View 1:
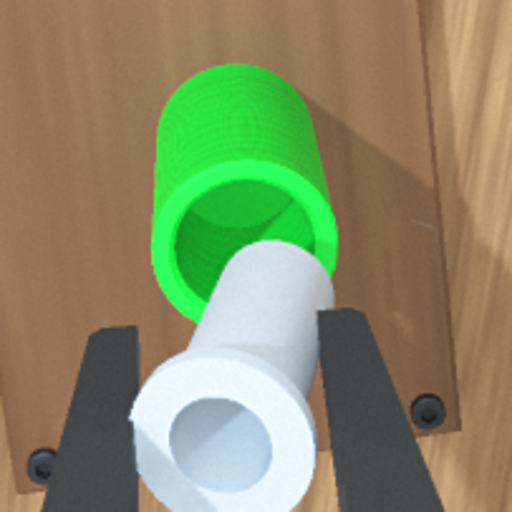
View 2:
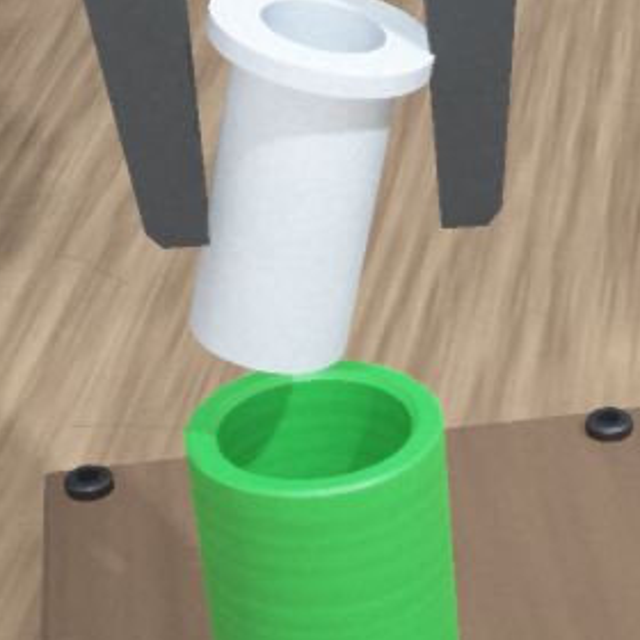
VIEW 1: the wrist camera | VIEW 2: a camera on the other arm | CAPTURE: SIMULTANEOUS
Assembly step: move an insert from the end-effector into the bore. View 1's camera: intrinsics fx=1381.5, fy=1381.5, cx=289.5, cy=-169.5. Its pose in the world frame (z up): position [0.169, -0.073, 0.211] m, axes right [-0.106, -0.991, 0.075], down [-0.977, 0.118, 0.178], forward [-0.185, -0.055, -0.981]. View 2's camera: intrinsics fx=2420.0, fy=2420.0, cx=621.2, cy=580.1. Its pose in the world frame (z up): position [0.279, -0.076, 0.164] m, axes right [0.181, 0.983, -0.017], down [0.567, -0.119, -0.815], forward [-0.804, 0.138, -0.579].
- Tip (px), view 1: (276, 295)
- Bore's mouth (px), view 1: (245, 249)
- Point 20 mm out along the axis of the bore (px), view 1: (253, 332)
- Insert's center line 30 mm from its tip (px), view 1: (220, 444)
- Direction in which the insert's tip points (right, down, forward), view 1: [0.18, -0.18, 0.97]
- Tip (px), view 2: (267, 332)
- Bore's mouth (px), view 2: (313, 422)
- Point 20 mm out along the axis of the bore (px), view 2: (293, 230)
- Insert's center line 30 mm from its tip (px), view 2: (323, 28)
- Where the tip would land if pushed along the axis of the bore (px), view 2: (277, 415)
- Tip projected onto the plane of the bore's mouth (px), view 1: (272, 259)

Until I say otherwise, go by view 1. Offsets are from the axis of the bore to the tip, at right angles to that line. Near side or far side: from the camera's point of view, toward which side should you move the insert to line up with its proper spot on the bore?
Near side

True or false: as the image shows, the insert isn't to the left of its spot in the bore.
True

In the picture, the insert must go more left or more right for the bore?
More left

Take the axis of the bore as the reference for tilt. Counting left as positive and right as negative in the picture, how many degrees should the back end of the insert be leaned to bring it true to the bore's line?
-15°
